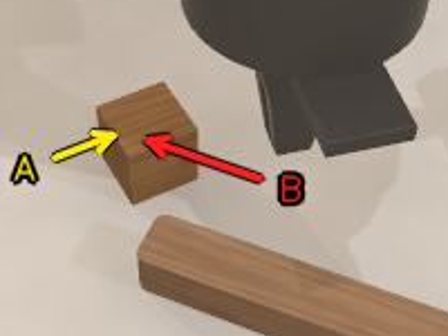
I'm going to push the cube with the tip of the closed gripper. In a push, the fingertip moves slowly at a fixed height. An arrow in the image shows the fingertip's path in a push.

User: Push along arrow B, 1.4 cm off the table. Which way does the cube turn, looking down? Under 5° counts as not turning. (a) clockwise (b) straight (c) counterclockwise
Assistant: c
